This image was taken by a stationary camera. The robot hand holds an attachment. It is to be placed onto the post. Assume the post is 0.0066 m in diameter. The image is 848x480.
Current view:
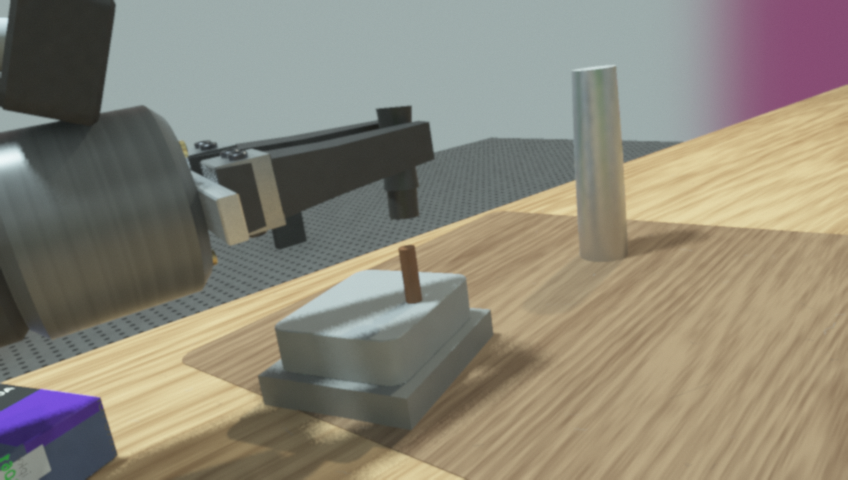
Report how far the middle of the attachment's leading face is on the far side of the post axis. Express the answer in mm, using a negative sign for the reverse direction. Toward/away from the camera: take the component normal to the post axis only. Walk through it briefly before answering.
Lower end at x=404, y=217, post at x=406, y=247
Gap along the axis ≈ 11.6 mm
Pushed straight on, it lands at x=408, y=246
Its miss has a component of 0.7 px away from the camera
Scale that way ≈ 0.74 px/mm
Offset = 0.7 / 0.74 = 0.9 mm
So: 0.9
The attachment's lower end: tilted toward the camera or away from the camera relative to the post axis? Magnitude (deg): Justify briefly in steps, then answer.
If it were straight, the attachment would be seen about 76° from end-on
It's seen about 81° from end-on
Its upper end leans 81 - 76 = 5° away from the camera, so its lower end points toward the camera
So: Toward, 5°
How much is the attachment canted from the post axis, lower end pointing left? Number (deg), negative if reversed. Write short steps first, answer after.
Lower end at x=404, y=217
30 mm back along its center line: x=396, y=137
If it were straight, that would be at x=393, y=138
The difference has a component of 3.7 px right
At about 2.72 px/mm, that's 3.7 / 2.72 = 1.4 mm
Its upper end leans asin(1.4 / 30) = 3° that way, so its lower end points left
So: 3
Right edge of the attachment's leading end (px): x=419, y=215
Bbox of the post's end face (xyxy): [398, 244, 415, 250]
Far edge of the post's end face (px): x=406, y=244
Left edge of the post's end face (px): x=398, y=248
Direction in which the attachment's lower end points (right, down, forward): [0.09, 0.98, 0.19]
